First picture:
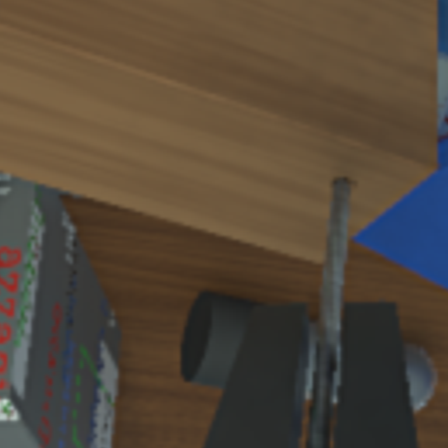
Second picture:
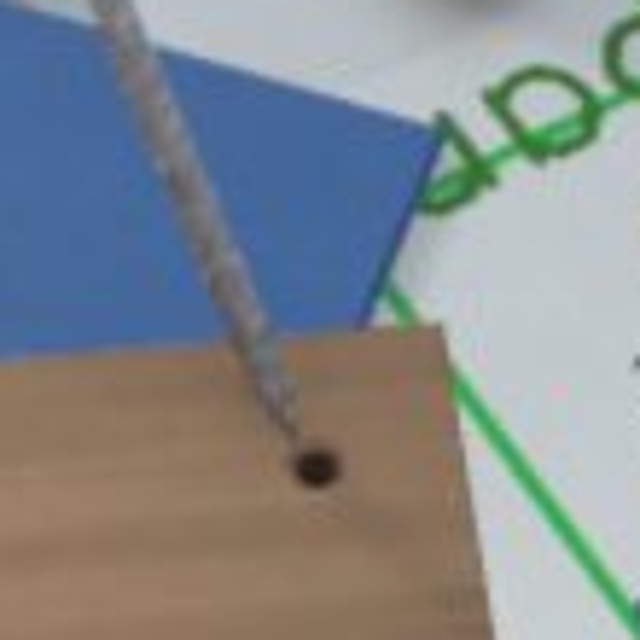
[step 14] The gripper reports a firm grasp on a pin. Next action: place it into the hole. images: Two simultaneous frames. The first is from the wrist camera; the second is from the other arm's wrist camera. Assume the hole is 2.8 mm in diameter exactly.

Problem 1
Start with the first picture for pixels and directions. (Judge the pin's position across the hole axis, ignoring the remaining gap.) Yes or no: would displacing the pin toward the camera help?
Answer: No
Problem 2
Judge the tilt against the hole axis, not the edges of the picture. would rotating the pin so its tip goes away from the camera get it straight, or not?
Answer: no
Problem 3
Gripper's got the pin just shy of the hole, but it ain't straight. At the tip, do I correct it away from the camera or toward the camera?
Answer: Toward
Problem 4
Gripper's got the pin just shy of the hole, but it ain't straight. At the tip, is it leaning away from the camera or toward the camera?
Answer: Away
